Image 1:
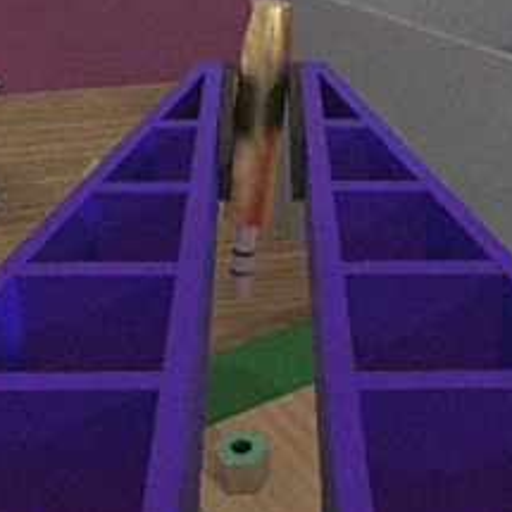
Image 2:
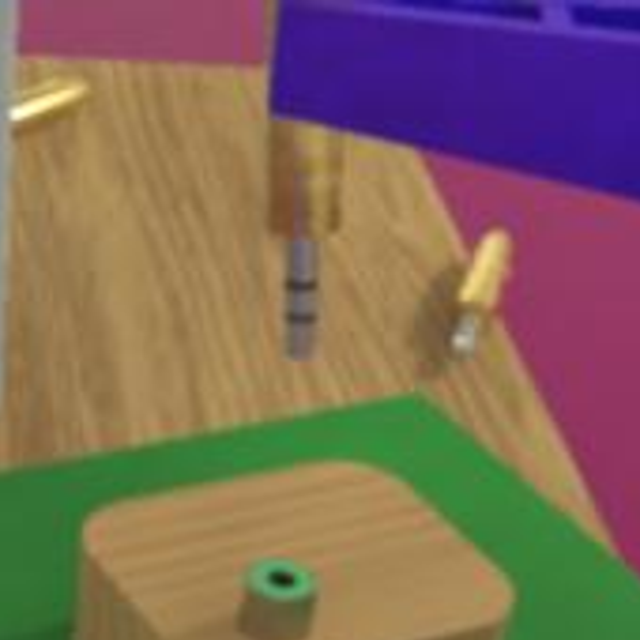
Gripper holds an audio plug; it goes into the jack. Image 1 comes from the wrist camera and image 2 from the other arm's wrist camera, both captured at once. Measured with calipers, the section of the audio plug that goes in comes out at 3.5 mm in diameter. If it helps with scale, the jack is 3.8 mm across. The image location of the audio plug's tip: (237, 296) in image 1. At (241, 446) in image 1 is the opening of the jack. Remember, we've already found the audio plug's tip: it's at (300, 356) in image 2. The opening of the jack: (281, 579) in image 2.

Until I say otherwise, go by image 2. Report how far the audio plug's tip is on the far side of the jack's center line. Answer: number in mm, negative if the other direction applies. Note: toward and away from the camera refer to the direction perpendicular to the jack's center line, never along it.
0

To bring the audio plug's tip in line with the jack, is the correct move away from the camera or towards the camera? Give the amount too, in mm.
0 mm

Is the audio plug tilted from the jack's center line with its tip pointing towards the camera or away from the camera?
Towards

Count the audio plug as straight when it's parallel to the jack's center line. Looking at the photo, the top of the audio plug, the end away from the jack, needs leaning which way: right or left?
right

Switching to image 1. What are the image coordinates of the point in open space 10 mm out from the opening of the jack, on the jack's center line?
(240, 399)

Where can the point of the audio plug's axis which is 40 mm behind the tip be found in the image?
(266, 59)

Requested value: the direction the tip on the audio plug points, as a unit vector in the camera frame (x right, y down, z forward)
[-0.11, 0.95, 0.27]

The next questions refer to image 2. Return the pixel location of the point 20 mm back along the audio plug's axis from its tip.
(303, 167)

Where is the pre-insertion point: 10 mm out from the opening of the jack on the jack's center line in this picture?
(294, 507)

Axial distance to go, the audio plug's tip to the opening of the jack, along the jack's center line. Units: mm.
29 mm

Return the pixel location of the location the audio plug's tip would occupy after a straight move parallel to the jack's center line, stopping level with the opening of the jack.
(264, 578)

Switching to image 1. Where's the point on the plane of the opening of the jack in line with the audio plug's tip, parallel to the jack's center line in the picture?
(240, 438)
